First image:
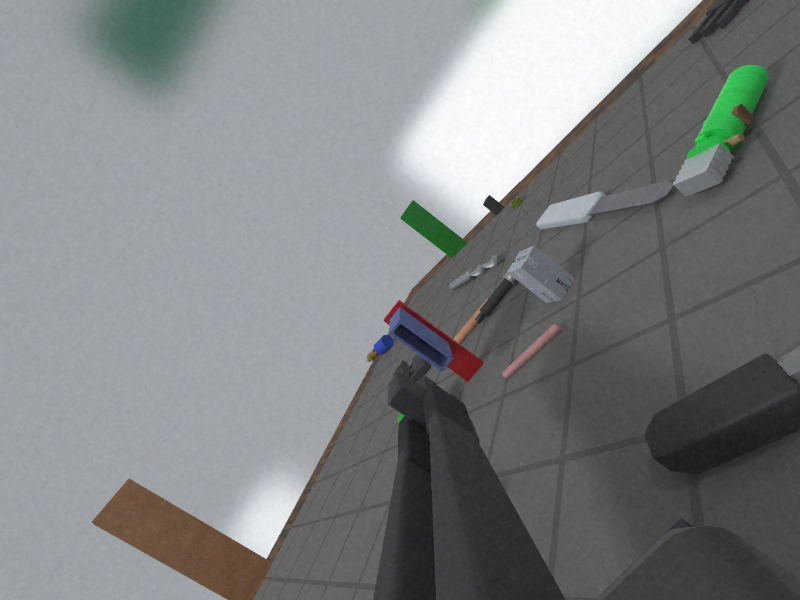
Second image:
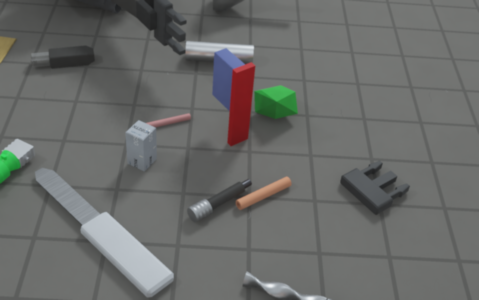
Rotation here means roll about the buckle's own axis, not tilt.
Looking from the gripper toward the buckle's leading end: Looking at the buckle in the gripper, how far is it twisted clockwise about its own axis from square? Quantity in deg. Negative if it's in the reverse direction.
0
